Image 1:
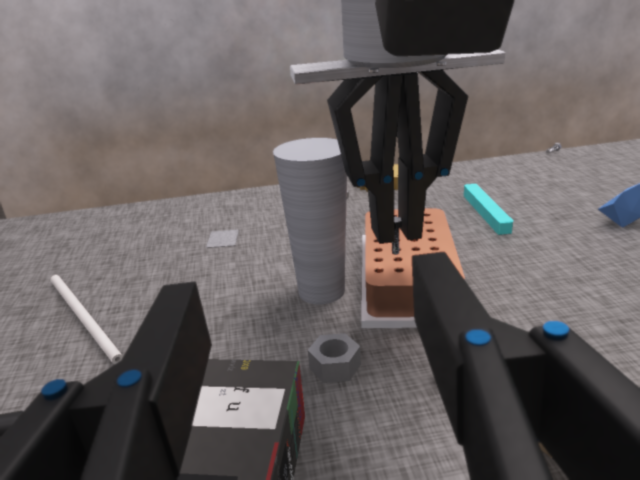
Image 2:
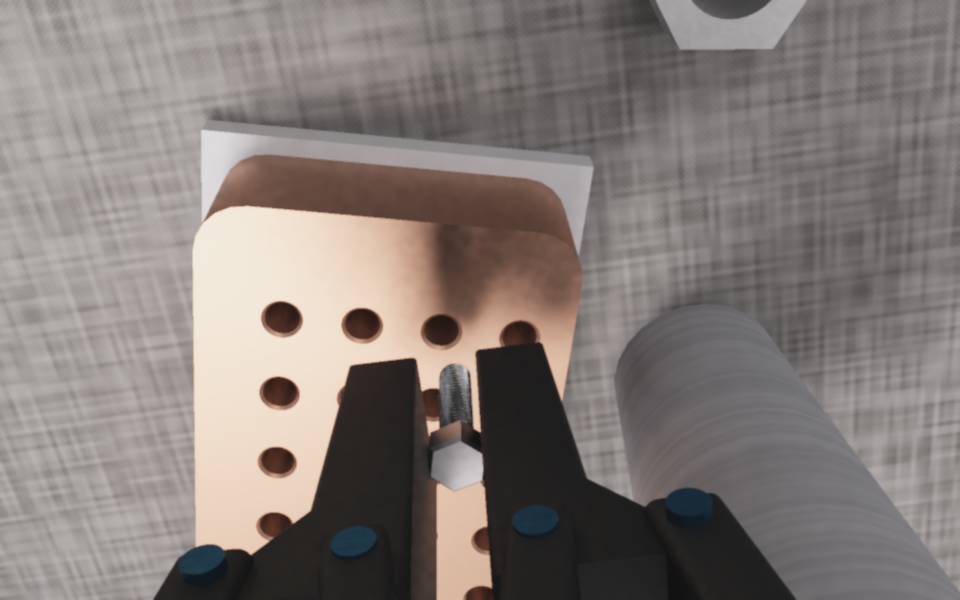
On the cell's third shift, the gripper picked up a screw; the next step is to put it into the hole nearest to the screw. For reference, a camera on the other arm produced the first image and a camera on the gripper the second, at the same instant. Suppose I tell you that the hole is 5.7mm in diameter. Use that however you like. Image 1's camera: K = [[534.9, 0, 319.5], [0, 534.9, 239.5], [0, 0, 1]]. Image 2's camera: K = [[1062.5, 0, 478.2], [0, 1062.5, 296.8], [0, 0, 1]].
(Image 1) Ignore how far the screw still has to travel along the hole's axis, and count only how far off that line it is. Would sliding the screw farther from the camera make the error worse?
Yes
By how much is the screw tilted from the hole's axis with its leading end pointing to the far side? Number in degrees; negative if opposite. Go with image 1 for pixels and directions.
1
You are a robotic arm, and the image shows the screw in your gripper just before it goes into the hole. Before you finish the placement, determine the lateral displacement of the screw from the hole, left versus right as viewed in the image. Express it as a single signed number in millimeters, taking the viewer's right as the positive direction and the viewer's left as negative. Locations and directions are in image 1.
-2.1 mm
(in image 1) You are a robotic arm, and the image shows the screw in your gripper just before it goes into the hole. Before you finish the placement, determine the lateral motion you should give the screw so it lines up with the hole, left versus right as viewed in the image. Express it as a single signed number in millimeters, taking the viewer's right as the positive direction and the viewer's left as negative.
+2.1 mm
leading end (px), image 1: [395, 253]
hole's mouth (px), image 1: [399, 269]
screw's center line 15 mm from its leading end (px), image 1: [395, 232]
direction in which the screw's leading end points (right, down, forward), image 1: [0.07, 0.88, 0.47]
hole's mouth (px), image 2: [441, 332]
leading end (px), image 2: [454, 376]
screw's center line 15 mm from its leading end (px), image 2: [456, 430]
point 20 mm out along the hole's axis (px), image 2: [442, 399]
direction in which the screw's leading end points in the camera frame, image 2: [-0.04, -0.43, 0.90]
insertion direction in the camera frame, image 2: [-0.04, -0.46, 0.89]
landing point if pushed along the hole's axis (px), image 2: [453, 339]
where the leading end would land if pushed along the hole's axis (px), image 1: [395, 268]
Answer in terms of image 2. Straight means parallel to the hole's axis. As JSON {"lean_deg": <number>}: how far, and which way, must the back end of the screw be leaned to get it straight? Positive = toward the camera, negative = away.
{"lean_deg": -2}
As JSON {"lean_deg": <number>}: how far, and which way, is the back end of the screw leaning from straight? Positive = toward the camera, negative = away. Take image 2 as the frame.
{"lean_deg": 2}
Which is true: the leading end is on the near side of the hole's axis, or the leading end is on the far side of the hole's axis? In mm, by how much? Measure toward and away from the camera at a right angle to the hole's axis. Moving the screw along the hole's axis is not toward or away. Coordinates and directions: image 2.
1.4 mm to the far side
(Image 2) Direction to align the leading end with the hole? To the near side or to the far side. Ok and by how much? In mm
1.4 mm to the near side
